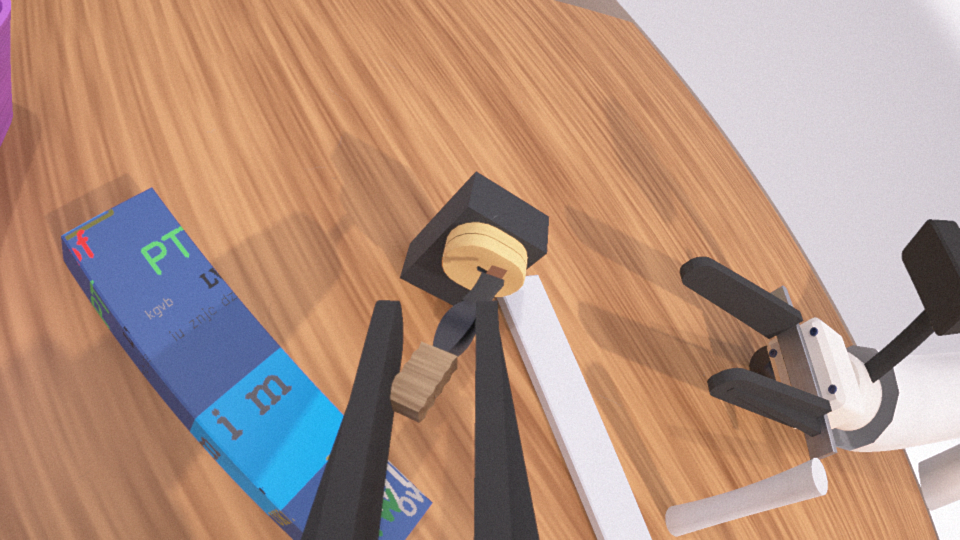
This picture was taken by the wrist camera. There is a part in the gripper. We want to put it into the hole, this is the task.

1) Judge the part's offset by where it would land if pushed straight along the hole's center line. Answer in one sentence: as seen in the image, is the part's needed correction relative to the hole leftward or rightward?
Its needed correction is leftward.

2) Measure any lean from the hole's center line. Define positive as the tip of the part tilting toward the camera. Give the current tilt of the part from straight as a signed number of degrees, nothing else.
-6

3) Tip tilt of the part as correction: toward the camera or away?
As correction, the tip should be tilted 6° toward the camera.

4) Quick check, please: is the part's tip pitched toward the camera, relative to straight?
No

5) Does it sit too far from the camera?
No.

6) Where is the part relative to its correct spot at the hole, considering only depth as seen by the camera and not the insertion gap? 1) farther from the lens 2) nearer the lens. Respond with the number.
2

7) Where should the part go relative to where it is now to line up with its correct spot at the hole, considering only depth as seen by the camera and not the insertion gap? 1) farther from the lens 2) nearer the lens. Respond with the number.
1

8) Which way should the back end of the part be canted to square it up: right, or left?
It should be canted right.

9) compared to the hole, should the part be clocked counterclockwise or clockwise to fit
clockwise

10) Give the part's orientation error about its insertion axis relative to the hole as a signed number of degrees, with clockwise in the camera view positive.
-35°
